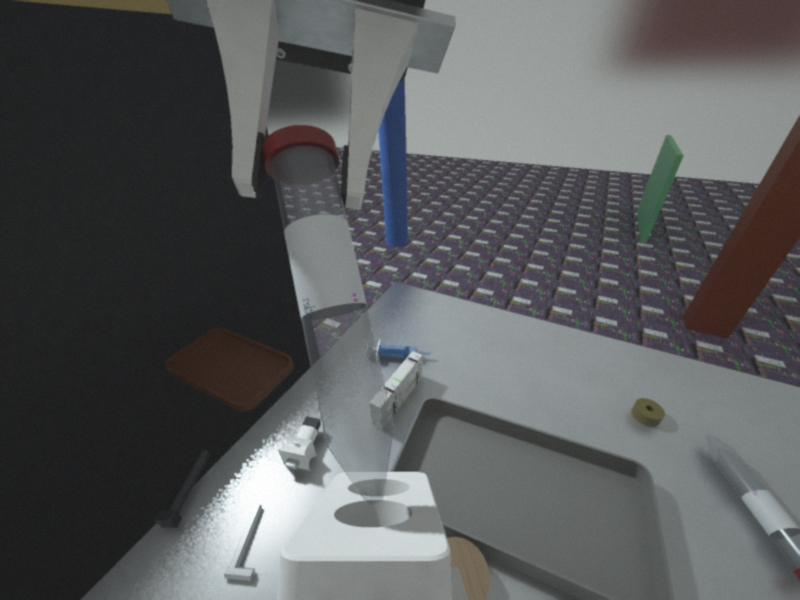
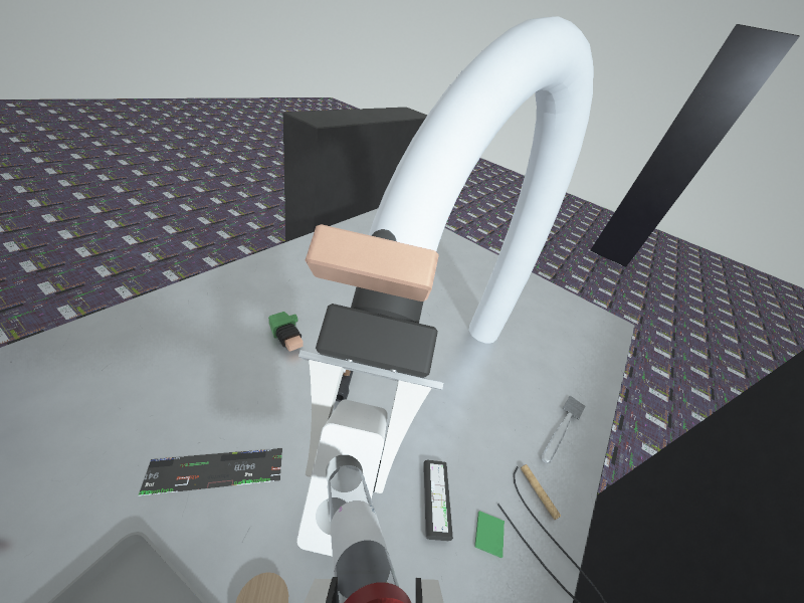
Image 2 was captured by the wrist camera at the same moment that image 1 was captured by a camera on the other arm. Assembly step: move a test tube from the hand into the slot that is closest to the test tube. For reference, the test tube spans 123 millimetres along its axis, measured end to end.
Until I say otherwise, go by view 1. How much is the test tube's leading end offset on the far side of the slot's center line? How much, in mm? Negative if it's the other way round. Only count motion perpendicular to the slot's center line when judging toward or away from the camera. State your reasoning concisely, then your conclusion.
View 1: tip at (374, 500), slot at (373, 512)
View 2: tip at (343, 470), slot at (344, 473)
Let g be the gap along the axis, d the offset away from view 1's camera, and s the offset to the right in view 1
s ≈ 0.3 mm
In view 1 it looks 3.2 mm out along the axis: 0.95 g + 0.3 d = 3.2
In view 2 it looks -1.7 mm out along the axis: 0.46 g + 0.87 d + 0.16 s = -1.7
Solving: g = 4.8 mm, d = -4.5 mm
Answer: -4.5
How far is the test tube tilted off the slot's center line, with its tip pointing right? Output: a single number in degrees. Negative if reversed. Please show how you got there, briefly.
Tip at (374, 500)
50 mm back along its center line: (341, 343)
If it were straight, that would be at (377, 340)
The difference has a component of 35.5 px left
At about 2.93 px/mm, that's 35.5 / 2.93 = 12.1 mm
Its rear end leans asin(12.1 / 50) = 14° that way, so its tip points right
Answer: 14
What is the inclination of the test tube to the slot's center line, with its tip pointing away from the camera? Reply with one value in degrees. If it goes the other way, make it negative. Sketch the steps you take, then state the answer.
If it were straight, the test tube would be seen about 74° from end-on
It's seen about 70° from end-on
Its rear end leans 74 - 70 = 4° closer to the camera, so its tip points farther from the camera
Answer: 4
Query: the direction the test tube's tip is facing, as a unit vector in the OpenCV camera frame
[0.24, 0.96, -0.16]
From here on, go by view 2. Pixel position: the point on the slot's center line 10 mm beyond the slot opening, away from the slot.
(341, 481)
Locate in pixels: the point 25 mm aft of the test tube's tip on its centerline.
(347, 488)
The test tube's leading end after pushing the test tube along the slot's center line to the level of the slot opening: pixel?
(344, 466)
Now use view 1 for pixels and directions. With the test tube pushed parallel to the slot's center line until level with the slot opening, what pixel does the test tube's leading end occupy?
(374, 517)
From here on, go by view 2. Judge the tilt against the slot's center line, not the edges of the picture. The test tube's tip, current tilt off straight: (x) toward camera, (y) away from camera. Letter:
y
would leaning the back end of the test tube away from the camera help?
yes
